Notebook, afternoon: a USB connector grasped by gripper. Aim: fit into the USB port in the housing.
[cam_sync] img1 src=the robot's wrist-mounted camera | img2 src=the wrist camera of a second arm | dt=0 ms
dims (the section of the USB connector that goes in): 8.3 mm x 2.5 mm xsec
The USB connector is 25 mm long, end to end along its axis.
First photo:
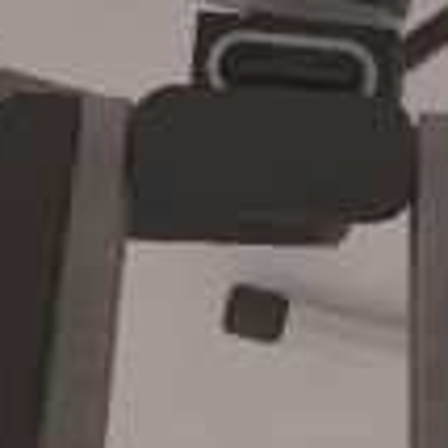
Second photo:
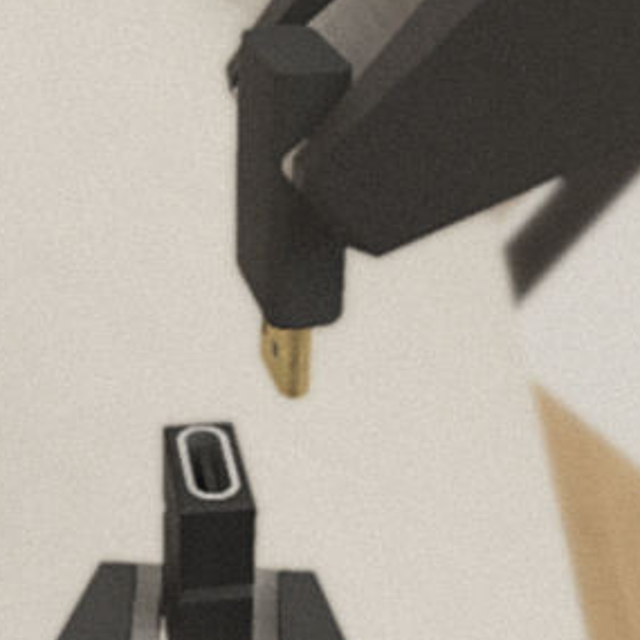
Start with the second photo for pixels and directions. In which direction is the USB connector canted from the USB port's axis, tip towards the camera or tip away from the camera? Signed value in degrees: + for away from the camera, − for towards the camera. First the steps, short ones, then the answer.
If it were straight, the USB connector would be seen about 58° from end-on
It's seen about 62° from end-on
Its rear end leans 62 - 58 = 4° away from the camera, so its tip points towards the camera
=> -4

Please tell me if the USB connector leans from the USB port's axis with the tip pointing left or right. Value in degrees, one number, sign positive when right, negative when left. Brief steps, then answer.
Tip at (283,375)
20 mm back along its center line: (291,123)
If it were straight, that would be at (297,130)
The difference has a component of 5.1 px left
At about 14.42 px/mm, that's 5.1 / 14.42 = 0.4 mm
Its rear end leans asin(0.4 / 20) = 1° that way, so its tip points right
=> +1

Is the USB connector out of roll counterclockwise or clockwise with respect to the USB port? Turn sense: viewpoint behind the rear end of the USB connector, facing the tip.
counterclockwise

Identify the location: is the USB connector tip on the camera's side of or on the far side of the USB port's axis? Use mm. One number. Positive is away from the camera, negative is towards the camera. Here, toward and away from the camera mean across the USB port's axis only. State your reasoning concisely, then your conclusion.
Tip at (283,375), USB port at (207,461)
Gap along the axis ≈ 7.8 mm
Pushed straight in, it lands at (279,456)
Its miss has a component of 7.5 px away from the camera
Scale that way ≈ 7.36 px/mm
Offset = 7.5 / 7.36 = 1.0 mm
=> +1.0

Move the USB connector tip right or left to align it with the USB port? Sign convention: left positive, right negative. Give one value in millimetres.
+5.7

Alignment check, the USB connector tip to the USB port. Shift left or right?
left
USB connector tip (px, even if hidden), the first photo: (271,167)
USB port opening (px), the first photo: (292,70)
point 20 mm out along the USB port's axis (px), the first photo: (266,42)
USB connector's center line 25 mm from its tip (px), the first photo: (272,150)
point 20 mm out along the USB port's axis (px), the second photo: (211,236)
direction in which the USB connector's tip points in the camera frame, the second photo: [0.00, 0.87, 0.49]
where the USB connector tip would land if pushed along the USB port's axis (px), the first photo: (281,172)
